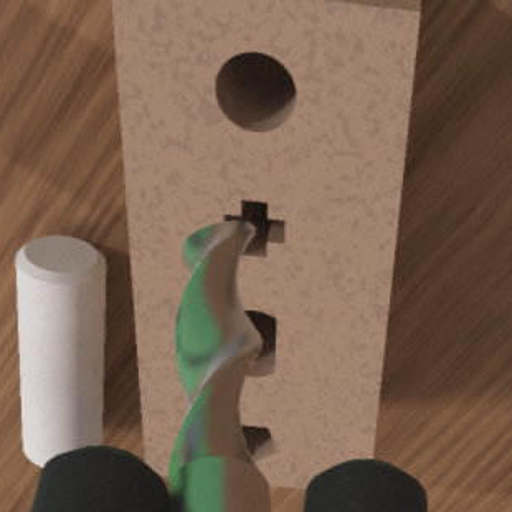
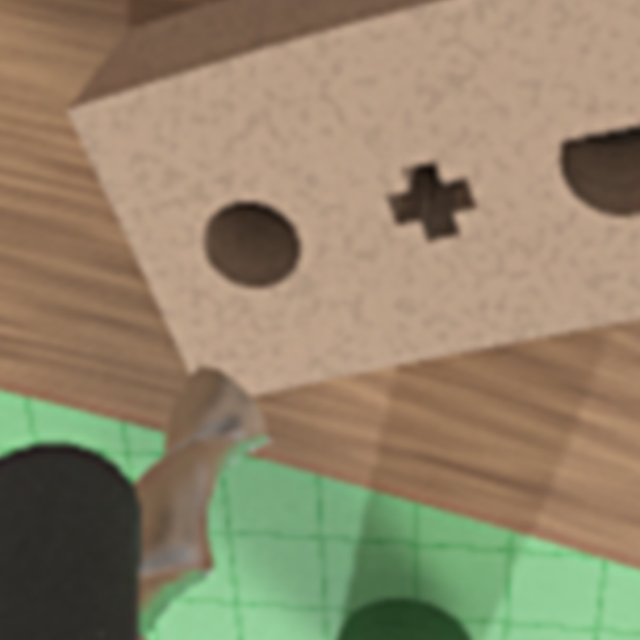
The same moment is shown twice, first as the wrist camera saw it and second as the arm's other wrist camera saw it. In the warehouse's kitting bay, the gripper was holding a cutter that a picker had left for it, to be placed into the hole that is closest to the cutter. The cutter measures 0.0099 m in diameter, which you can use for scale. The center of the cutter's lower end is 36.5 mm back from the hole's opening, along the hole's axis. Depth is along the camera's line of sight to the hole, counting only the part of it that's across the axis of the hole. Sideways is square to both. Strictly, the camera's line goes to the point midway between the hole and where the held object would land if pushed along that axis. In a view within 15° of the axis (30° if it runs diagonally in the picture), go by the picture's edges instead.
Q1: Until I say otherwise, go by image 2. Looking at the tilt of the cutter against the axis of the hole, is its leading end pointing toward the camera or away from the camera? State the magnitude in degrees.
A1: Away, 8 deg

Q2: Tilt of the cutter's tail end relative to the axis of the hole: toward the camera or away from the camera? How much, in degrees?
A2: Toward, 8 deg

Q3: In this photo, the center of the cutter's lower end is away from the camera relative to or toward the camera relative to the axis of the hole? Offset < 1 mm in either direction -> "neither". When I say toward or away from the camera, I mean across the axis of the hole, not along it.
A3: Toward

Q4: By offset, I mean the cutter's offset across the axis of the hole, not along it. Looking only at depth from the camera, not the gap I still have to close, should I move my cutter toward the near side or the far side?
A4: Toward the far side.
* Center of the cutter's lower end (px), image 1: (219, 239)
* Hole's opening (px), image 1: (256, 93)
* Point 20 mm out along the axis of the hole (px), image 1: (238, 150)
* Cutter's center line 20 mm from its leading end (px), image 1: (218, 332)
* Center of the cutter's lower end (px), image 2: (230, 403)
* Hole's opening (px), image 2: (251, 245)
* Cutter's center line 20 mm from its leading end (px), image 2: (183, 498)
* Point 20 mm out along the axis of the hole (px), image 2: (219, 327)
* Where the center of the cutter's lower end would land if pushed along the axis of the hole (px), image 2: (287, 239)
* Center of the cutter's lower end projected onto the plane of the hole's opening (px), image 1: (253, 121)

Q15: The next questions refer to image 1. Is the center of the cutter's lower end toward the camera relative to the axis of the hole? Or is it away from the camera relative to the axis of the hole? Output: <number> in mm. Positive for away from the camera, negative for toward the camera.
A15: 4.4

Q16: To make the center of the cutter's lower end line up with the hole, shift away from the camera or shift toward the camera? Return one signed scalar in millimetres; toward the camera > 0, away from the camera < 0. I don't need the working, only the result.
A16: 4.4
